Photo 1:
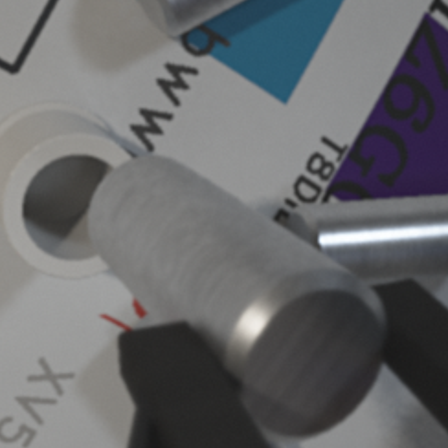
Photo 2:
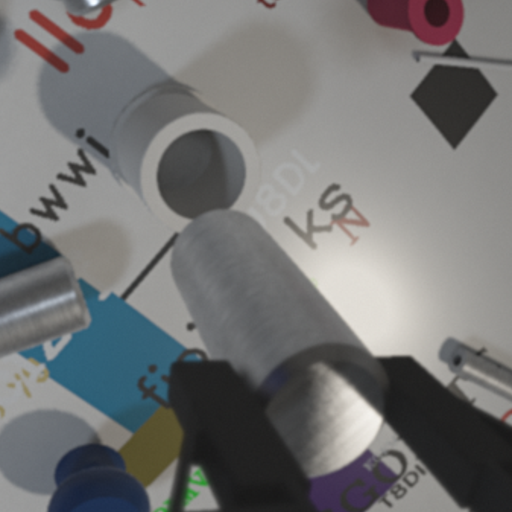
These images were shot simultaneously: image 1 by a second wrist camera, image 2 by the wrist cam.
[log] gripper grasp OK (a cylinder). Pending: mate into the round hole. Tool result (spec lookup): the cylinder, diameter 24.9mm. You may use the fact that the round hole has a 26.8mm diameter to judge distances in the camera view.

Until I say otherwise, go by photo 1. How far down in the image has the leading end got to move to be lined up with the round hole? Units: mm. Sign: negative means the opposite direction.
10.3
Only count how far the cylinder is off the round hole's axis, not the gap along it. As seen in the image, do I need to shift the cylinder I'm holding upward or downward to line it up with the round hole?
downward
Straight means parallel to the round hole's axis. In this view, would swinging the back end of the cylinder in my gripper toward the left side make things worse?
No
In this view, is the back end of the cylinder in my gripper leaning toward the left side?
No
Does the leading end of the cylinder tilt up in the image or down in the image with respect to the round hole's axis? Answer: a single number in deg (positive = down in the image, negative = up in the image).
1
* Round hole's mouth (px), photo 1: (76, 208)
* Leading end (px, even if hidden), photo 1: (145, 214)
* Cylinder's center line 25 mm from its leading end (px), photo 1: (191, 253)
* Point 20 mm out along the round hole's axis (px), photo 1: (94, 232)
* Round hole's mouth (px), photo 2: (202, 175)
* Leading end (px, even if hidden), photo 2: (219, 257)
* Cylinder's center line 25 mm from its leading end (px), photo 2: (248, 299)
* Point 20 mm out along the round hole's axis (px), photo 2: (223, 194)
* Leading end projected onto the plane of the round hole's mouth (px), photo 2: (176, 206)
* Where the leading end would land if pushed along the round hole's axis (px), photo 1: (100, 167)
